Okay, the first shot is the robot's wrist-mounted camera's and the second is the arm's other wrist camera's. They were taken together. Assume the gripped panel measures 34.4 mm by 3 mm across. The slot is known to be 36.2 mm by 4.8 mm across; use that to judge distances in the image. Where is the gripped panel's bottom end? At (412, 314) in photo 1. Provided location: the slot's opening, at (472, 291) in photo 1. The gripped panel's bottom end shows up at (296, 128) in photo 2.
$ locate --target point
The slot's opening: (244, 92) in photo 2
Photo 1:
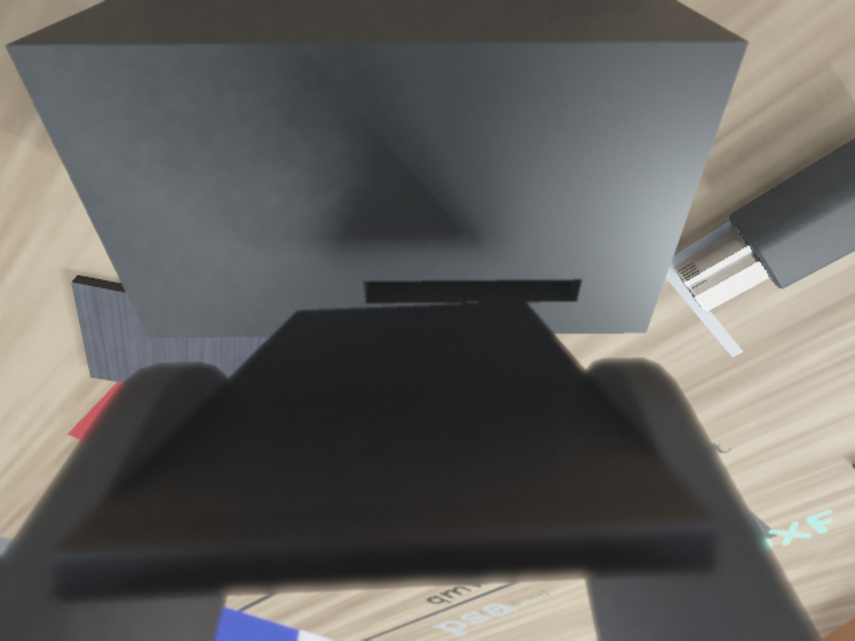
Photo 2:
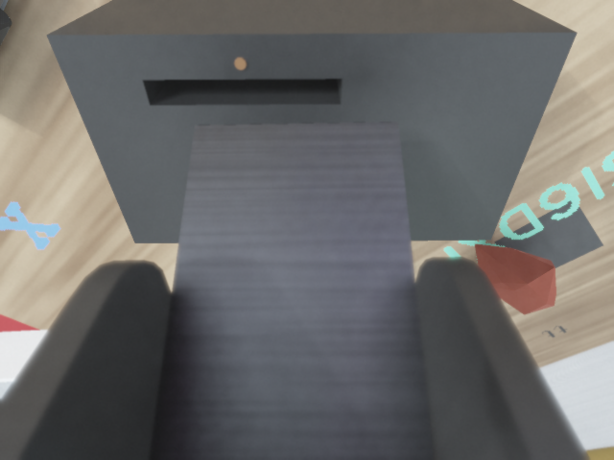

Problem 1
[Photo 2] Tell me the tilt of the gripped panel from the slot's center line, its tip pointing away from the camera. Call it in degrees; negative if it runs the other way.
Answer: -26
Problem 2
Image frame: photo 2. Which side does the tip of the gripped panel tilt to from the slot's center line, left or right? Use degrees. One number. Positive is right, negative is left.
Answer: -6
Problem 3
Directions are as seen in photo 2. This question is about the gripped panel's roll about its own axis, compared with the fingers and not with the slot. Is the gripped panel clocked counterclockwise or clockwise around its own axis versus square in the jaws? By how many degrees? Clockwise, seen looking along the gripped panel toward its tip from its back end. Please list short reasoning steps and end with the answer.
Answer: Across its tip, its midline runs from (197, 129) to (396, 126)
Square in the fingers, that would run from (196, 128) to (395, 128)
So it's rolled about 2° counterclockwise
So: Counterclockwise, 2 degrees
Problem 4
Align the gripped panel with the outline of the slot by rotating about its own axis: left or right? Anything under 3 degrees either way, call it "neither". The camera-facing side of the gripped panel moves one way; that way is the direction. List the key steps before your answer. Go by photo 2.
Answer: Across its tip, its midline runs from (197, 129) to (396, 126)
Matched to the slot, that would run from (196, 128) to (396, 128)
So it's rolled about 2° left
So: neither
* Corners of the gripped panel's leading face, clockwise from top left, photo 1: (297, 310), (525, 300), (525, 319), (299, 329)
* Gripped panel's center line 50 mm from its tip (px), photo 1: (392, 513)
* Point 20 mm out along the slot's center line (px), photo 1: (481, 380)
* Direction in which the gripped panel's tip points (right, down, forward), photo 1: [-0.02, -0.24, 0.97]
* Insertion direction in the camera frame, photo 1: [-0.01, -0.66, 0.75]
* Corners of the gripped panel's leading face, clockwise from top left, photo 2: (195, 124), (398, 120), (395, 131), (200, 135)
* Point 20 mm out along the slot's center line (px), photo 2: (227, 145)
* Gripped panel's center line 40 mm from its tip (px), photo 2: (292, 376)
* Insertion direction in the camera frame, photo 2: [-0.01, -0.66, 0.75]
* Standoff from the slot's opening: 9.0 mm
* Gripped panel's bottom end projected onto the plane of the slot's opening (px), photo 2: (297, 106)
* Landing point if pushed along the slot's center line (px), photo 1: (413, 278)
